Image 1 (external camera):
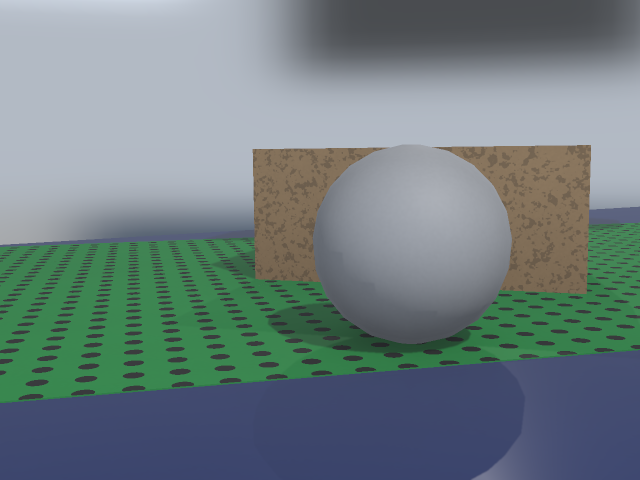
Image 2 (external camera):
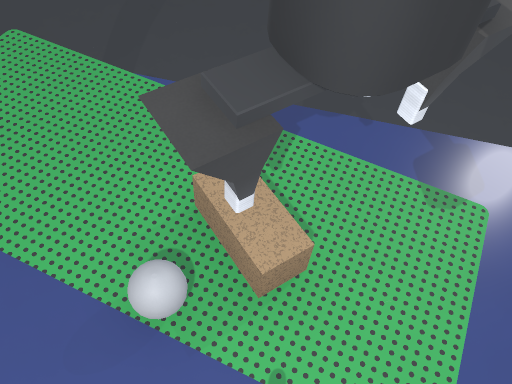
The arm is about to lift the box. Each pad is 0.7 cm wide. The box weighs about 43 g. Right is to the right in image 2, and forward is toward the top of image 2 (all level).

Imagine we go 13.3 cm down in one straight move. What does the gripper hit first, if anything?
Nothing
